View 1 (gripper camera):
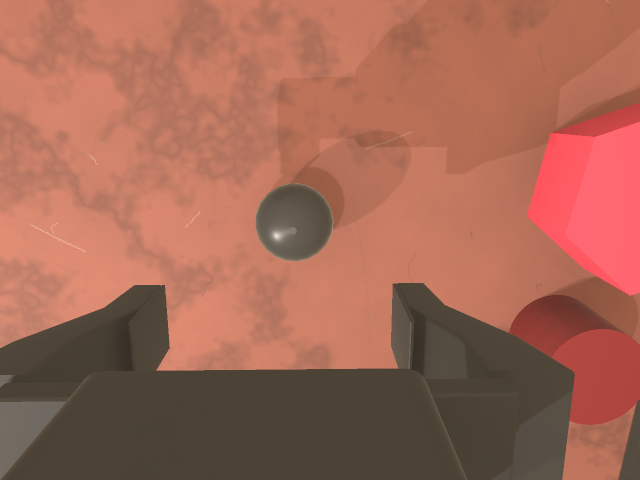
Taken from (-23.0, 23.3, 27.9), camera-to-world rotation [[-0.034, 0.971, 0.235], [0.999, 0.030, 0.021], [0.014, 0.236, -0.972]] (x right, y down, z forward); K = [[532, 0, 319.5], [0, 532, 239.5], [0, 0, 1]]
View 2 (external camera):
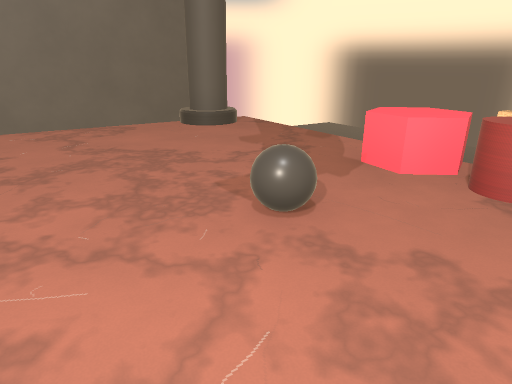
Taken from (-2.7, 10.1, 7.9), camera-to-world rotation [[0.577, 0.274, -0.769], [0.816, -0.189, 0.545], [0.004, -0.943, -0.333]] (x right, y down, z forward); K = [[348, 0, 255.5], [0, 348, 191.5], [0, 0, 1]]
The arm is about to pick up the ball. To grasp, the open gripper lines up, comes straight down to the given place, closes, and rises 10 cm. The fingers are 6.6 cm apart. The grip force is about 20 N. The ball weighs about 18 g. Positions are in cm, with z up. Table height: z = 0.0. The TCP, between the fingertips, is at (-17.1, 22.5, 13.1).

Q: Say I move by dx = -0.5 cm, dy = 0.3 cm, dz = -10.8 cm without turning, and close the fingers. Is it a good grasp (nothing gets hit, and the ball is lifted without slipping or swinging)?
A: Yes

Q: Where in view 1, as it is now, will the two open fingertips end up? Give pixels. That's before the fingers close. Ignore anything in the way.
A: (232, 224) and (367, 223)

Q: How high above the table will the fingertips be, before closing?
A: 2.3 cm
